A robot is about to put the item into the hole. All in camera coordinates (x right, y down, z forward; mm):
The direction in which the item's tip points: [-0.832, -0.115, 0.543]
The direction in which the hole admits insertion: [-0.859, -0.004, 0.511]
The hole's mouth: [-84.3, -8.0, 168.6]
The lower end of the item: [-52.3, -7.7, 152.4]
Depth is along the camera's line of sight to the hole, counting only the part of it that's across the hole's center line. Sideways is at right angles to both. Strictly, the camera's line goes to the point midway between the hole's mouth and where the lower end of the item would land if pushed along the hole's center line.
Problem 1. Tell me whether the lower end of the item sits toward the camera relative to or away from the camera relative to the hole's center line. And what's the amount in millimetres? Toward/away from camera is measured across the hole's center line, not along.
2.4 mm away
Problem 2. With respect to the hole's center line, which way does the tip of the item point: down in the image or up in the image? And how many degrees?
6.2° up
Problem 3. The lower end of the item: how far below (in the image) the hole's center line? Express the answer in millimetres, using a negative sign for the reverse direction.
0.3
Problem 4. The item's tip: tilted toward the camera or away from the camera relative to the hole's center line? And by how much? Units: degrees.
2.9° away
